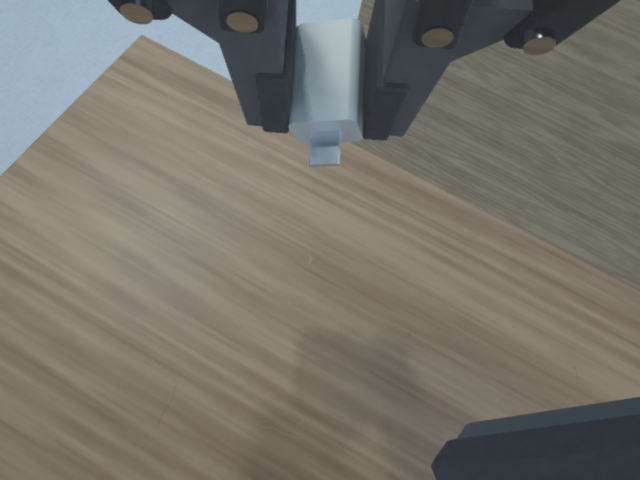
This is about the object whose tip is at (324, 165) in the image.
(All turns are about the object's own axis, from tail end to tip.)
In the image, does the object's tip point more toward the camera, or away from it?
Toward

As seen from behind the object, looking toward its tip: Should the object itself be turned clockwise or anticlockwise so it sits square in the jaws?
Anticlockwise

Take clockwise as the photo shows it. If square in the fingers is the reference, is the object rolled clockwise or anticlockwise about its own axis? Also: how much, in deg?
16° anticlockwise
